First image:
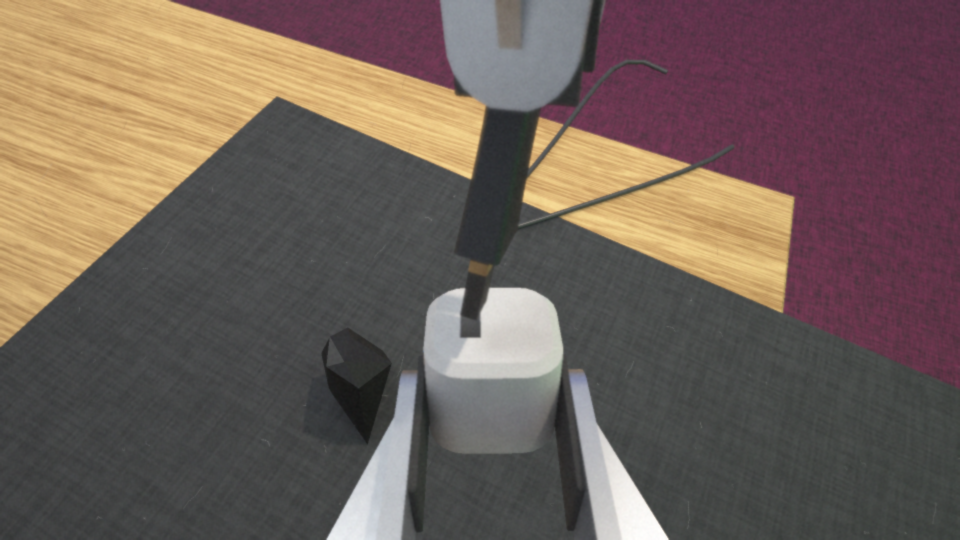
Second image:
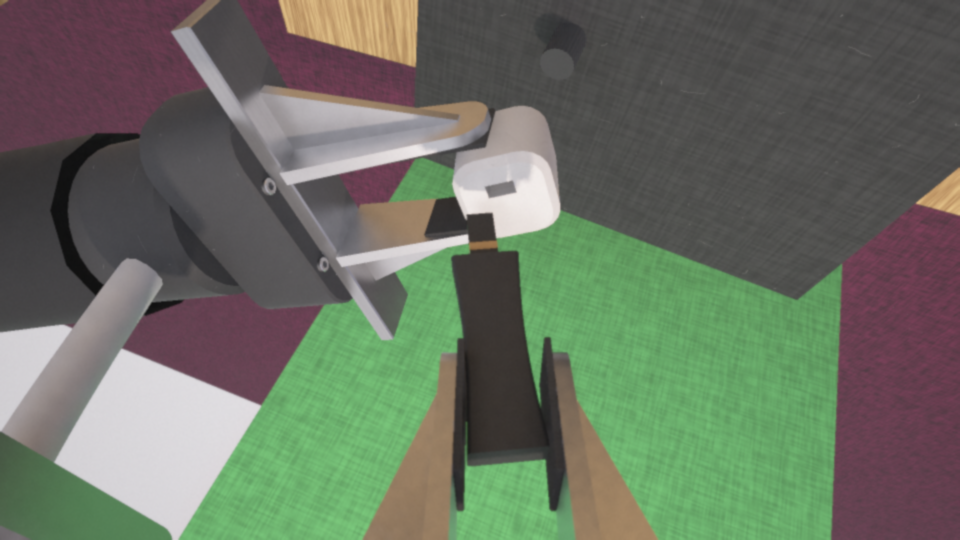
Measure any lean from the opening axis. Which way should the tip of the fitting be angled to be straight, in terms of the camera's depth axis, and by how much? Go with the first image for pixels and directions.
Away from the camera, 5°

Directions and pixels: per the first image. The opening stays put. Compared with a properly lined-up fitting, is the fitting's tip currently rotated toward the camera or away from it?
The tip is rotated 5° toward the camera.

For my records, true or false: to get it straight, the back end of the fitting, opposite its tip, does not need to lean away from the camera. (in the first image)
True

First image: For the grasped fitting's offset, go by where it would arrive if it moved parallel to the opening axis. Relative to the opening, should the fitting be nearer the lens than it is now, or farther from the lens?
Farther

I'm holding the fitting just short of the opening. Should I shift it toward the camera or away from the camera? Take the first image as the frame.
I should shift it away from the camera.

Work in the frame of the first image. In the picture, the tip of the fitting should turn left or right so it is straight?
right

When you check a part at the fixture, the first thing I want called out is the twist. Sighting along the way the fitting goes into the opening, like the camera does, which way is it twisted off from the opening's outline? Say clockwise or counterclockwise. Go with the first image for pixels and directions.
clockwise

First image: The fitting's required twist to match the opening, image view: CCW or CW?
CCW

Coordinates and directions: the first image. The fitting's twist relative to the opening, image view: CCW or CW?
CW
